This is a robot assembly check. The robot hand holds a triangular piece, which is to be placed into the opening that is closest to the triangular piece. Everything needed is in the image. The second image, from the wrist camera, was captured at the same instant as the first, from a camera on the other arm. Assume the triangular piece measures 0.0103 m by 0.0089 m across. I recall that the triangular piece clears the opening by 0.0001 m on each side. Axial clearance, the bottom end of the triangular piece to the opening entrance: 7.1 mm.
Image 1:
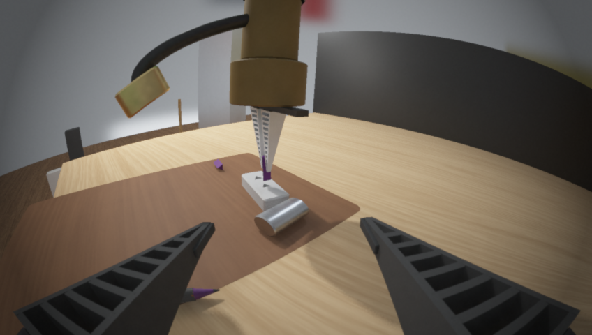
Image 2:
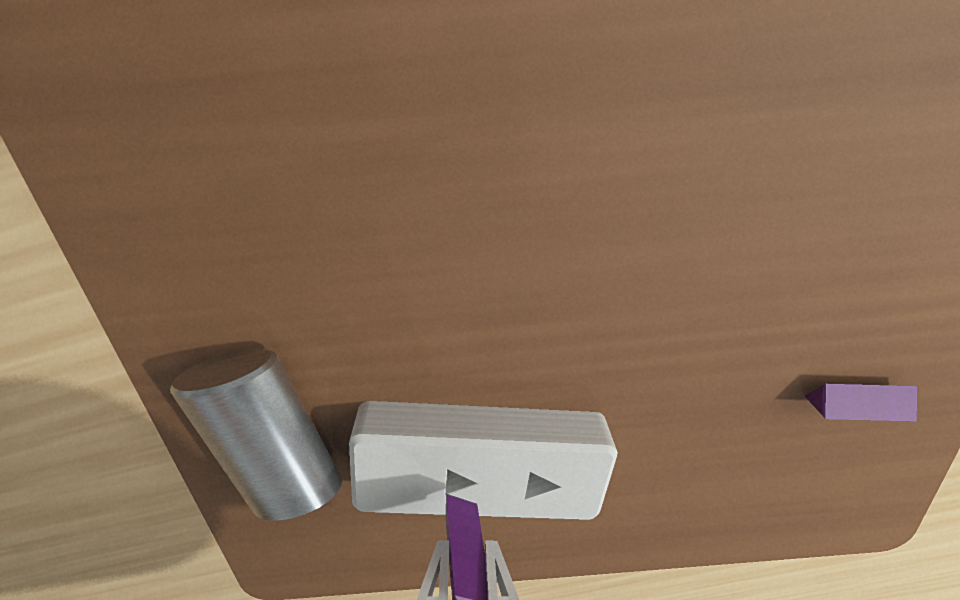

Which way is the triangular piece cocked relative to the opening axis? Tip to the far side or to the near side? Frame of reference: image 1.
Near side
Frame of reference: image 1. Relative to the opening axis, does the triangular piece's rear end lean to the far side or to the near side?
Far side
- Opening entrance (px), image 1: (266, 185)
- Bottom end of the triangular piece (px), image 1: (266, 180)
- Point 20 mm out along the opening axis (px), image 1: (266, 169)
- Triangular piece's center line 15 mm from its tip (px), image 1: (265, 167)
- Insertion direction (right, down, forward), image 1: [-0.06, 0.93, 0.36]
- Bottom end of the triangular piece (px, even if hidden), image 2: (456, 503)
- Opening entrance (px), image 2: (456, 483)
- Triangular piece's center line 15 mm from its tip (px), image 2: (461, 553)
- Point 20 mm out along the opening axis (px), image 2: (455, 545)
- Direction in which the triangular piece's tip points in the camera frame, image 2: [-0.13, -0.48, 0.86]
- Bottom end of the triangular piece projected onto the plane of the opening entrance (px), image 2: (456, 483)
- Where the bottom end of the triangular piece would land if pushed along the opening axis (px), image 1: (266, 185)
